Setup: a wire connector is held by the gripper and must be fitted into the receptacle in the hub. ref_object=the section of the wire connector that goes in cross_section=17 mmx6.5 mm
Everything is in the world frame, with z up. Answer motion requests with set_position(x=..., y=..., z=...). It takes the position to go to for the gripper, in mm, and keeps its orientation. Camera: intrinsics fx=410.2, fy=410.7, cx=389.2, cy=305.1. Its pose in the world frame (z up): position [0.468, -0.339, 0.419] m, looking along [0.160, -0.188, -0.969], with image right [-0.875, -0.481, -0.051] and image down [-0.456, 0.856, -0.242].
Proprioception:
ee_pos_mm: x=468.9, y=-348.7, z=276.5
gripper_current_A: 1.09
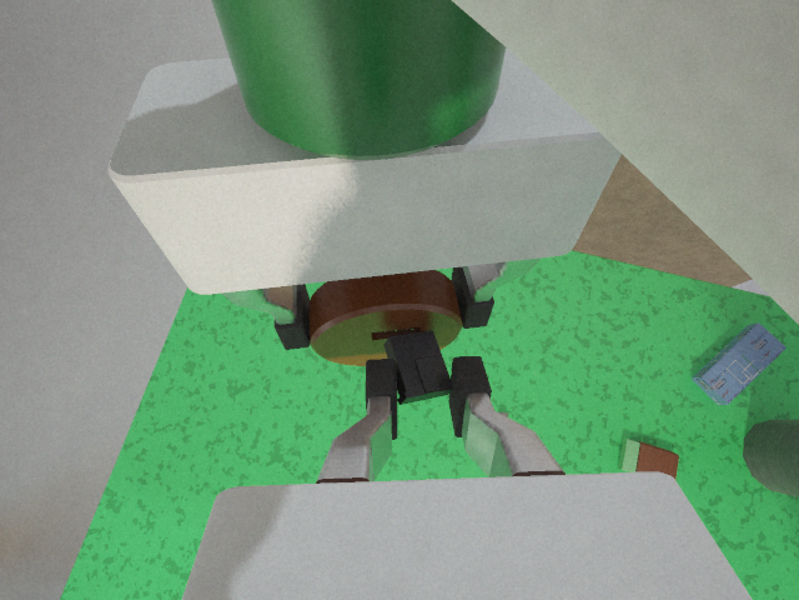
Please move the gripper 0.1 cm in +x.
set_position(x=469.9, y=-348.7, z=276.5)
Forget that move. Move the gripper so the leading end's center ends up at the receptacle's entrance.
set_position(x=473.1, y=-347.7, z=276.4)
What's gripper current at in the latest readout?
1.09 A
